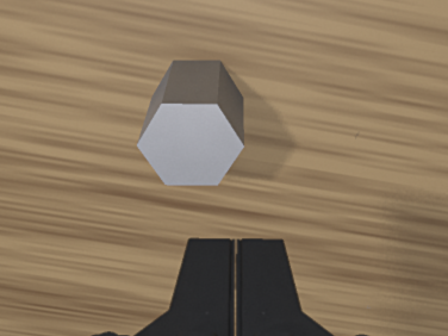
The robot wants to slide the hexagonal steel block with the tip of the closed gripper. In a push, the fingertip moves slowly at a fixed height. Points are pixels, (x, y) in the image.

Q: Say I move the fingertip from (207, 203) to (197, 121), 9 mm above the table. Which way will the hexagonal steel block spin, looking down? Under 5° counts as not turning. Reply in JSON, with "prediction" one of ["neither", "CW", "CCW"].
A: {"prediction": "neither"}
